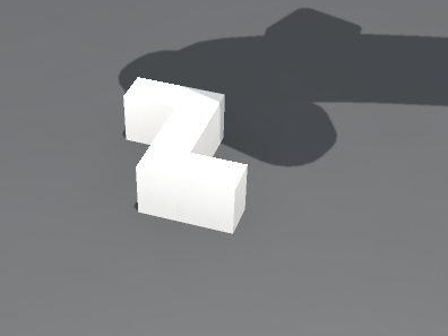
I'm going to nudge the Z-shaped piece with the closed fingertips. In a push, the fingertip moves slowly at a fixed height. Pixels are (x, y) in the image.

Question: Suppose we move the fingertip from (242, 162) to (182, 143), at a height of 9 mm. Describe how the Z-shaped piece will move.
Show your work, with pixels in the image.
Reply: In the image, it goes mostly left.
The center of mass is at (182, 151). Projected to the push's height, it's at (182, 158).
The push's line passes above the center of mass.
Pushing left, above the center of mass, turns it counterclockwise.
Answer: It slides, and turns counterclockwise by about 25° (seen from above).
